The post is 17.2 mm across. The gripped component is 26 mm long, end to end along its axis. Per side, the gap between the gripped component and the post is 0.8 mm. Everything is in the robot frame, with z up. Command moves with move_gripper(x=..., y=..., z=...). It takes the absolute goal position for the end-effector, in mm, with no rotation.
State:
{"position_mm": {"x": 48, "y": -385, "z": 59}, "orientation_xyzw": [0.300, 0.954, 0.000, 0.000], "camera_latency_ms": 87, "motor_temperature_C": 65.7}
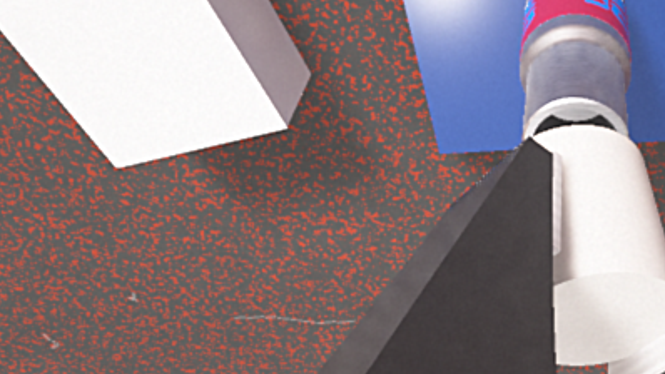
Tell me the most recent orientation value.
[0.300, 0.954, 0.000, 0.000]

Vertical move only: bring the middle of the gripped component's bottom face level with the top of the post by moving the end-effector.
move_gripper(x=48, y=-385, z=50)
